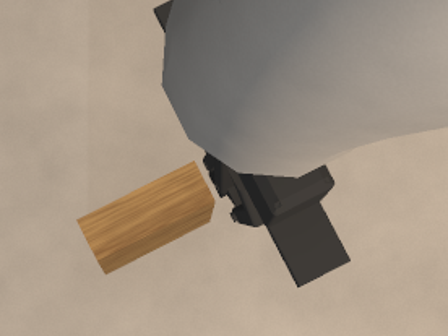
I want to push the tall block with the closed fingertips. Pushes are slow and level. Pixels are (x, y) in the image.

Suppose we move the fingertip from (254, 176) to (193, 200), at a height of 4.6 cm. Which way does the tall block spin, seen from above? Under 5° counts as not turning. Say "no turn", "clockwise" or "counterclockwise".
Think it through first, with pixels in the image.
In the image, it goes mostly left.
The center of mass is at (147, 221).
The push's line passes through the center of mass.
Pushing left, through the center of mass, slides it with almost no turn.
Answer: no turn
